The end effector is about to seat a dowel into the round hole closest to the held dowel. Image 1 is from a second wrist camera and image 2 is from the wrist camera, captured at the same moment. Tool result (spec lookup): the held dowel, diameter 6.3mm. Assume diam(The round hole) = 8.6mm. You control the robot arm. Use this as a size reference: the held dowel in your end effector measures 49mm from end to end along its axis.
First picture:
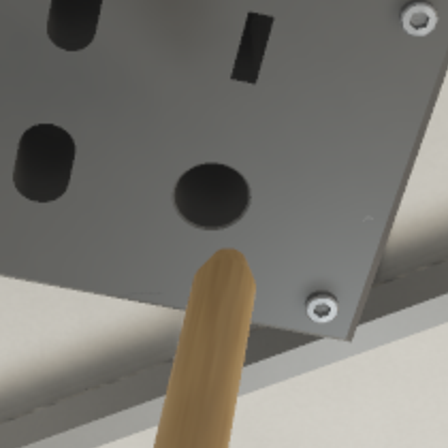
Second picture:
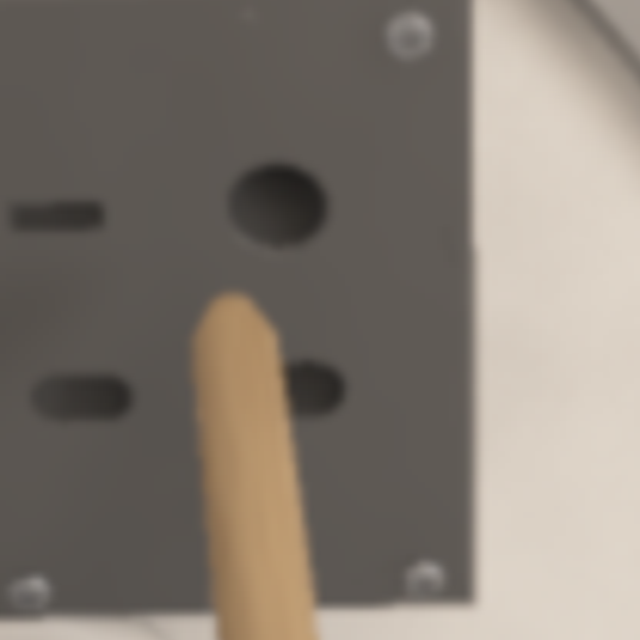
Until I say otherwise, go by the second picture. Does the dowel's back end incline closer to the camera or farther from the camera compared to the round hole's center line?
Farther
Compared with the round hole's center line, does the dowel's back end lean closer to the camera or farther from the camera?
Farther
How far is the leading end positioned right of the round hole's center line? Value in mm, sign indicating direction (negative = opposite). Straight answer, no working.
-3.2
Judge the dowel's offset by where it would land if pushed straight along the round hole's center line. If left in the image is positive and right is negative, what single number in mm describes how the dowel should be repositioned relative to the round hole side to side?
-3.2 mm
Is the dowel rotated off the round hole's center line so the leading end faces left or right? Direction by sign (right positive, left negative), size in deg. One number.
-7.4
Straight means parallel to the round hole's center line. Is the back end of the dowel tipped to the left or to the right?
right
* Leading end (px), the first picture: (229, 262)
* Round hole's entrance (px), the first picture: (211, 196)
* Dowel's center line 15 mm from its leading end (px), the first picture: (208, 363)
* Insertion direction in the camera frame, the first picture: [0.00, -0.46, 0.89]
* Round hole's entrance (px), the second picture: (277, 208)
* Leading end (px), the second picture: (230, 312)
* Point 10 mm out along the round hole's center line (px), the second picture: (274, 269)
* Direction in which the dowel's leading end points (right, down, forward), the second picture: [-0.12, -0.56, 0.82]
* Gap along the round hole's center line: 17.6 mm
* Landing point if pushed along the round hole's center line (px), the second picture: (240, 200)
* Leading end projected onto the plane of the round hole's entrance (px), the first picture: (225, 175)
